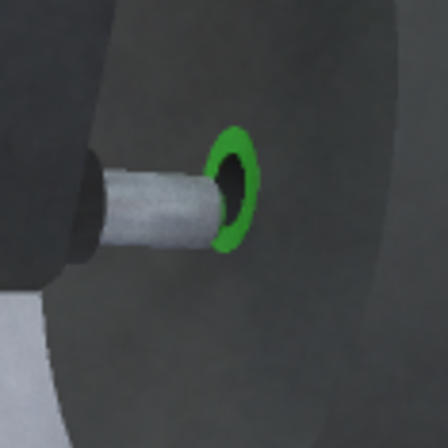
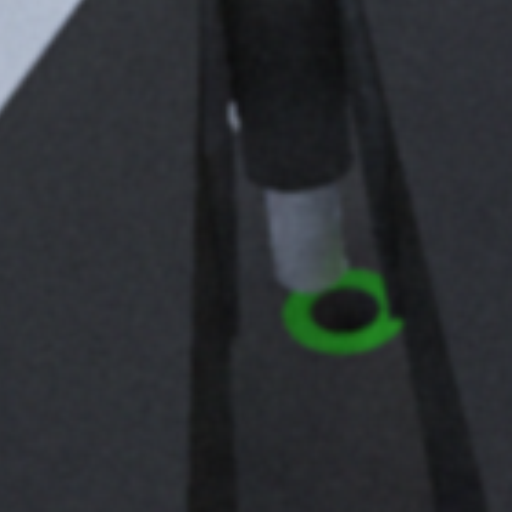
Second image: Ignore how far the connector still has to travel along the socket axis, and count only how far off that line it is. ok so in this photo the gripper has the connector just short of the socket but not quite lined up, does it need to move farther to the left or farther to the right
farther to the right
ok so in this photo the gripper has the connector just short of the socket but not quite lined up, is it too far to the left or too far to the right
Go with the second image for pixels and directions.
too far to the left
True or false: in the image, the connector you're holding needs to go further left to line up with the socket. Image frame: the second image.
False
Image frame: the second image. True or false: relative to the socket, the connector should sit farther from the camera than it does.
False
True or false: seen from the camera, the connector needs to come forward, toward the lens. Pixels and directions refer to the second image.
True
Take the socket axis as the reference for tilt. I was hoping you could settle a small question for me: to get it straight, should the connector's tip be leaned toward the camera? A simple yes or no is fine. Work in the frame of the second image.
No
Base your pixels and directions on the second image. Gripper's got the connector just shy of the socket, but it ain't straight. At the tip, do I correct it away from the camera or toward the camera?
Away
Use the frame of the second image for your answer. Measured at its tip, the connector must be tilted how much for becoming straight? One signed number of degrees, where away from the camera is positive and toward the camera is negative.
+3°
